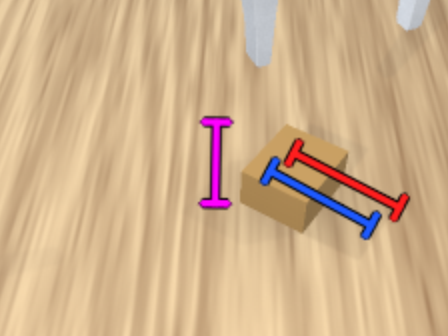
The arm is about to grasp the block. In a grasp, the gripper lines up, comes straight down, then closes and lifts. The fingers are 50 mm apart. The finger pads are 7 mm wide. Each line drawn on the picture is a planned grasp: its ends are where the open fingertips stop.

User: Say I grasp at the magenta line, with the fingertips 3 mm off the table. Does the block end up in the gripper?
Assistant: No.
